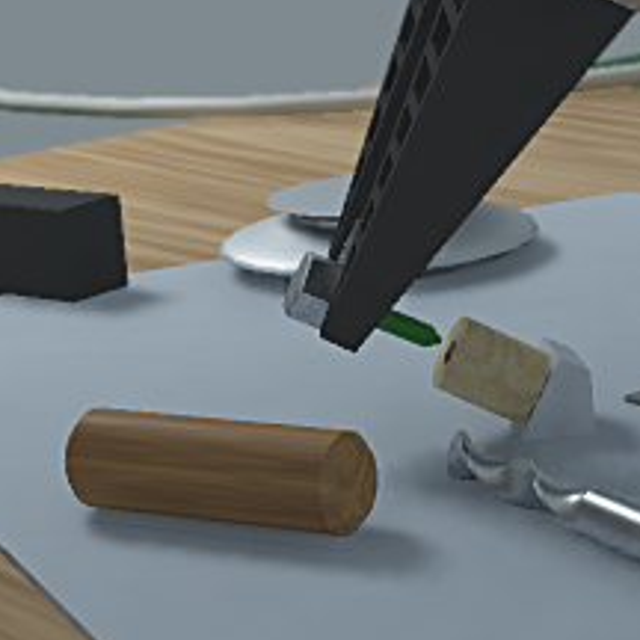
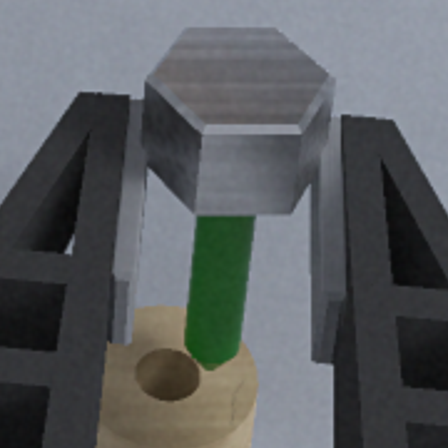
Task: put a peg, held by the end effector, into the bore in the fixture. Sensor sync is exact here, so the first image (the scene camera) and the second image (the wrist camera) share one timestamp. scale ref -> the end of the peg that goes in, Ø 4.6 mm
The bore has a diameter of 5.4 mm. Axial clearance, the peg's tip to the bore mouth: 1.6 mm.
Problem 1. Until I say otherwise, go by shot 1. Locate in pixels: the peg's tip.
(441, 341)
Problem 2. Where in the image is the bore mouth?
(450, 351)
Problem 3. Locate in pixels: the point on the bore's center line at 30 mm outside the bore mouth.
(306, 288)
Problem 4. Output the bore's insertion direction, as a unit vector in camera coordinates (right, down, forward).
[0.91, 0.40, 0.08]
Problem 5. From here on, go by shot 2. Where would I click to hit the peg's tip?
(209, 366)
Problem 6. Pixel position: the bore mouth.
(168, 374)
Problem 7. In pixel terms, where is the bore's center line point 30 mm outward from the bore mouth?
(192, 95)
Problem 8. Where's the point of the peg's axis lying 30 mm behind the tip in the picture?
(241, 74)
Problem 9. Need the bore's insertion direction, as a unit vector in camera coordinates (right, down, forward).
[-0.04, 0.85, 0.53]
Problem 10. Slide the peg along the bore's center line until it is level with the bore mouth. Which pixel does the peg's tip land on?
(207, 379)
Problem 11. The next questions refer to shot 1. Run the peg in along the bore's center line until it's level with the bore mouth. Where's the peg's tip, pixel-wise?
(448, 345)
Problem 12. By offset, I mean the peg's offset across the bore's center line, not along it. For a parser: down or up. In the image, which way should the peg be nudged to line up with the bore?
down
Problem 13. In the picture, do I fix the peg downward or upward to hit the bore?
Fix it downward in the picture.
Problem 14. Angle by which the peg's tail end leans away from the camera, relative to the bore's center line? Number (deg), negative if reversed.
1
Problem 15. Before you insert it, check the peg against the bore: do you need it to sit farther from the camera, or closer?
Closer
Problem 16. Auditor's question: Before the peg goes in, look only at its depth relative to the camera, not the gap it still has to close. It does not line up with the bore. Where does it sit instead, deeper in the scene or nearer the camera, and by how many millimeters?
Deeper in the scene, 3.1 mm
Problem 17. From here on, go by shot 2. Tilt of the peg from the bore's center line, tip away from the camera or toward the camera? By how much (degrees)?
Toward, 2°
